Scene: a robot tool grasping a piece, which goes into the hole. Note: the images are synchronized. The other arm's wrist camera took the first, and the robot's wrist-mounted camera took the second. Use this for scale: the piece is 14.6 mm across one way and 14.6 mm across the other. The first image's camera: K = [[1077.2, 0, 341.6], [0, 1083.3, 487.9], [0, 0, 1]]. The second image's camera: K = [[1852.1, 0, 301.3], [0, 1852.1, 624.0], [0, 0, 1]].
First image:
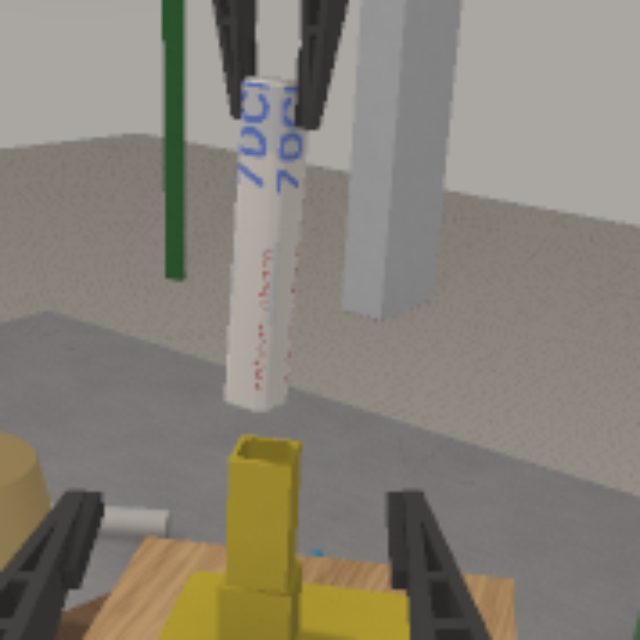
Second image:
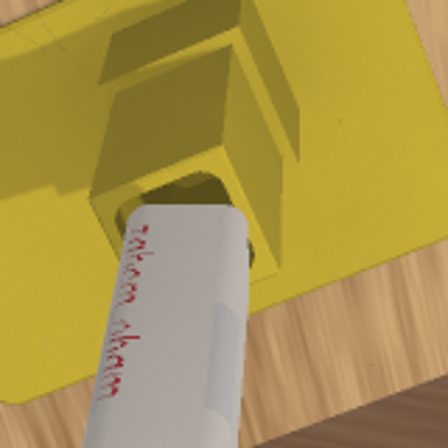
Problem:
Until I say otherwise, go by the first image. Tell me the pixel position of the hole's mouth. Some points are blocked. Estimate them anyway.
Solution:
x=265, y=449

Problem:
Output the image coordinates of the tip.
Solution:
x=255, y=403

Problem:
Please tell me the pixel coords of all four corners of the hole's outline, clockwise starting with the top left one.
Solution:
x=246, y=437, x=294, y=442, x=286, y=462, x=235, y=457

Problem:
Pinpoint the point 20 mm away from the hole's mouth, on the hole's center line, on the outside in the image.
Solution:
x=267, y=387

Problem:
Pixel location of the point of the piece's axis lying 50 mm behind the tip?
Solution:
x=267, y=231

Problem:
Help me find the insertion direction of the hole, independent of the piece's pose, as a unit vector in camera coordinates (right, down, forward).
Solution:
[-0.06, 0.90, 0.44]

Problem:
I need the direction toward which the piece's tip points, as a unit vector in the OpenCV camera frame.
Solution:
[-0.10, 0.91, 0.40]

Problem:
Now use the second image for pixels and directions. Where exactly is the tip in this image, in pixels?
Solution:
x=189, y=256

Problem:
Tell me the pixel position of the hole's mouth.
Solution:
x=185, y=238

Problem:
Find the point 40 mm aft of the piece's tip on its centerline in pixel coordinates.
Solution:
x=166, y=424

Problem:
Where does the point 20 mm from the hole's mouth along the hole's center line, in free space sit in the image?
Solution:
x=177, y=300

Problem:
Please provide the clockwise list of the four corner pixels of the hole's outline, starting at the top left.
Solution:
x=106, y=208, x=214, y=163, x=262, y=267, x=157, y=308

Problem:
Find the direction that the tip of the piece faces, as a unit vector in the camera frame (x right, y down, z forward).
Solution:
[0.01, -0.60, 0.80]

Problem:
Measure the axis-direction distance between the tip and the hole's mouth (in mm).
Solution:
16.0 mm

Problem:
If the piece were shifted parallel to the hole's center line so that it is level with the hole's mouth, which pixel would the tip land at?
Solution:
x=195, y=208

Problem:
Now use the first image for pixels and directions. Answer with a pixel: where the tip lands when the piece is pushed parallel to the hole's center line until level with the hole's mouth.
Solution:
x=254, y=452

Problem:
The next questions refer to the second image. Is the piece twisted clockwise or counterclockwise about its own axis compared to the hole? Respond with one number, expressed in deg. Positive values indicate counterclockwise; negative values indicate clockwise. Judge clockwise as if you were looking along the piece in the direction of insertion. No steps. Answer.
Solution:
-23

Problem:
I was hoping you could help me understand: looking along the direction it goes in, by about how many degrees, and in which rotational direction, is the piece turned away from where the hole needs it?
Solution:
23° clockwise

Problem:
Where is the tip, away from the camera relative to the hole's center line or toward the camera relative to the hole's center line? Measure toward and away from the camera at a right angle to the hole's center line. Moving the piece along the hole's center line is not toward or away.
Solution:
toward

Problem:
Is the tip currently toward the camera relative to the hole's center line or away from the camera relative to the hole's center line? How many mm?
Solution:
toward, 4.2 mm

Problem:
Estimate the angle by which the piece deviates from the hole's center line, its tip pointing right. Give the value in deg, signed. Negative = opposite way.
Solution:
0

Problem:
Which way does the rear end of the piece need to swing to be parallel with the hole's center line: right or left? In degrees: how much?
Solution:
0°

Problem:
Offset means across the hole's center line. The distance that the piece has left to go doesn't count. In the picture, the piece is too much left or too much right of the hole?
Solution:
Too much right

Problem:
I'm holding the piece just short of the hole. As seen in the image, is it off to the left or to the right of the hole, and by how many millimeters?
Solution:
To the right, 0.8 mm

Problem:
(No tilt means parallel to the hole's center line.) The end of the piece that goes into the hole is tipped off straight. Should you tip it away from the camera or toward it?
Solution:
away

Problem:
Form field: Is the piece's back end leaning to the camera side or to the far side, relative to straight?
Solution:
The back end leans 3° to the far side.
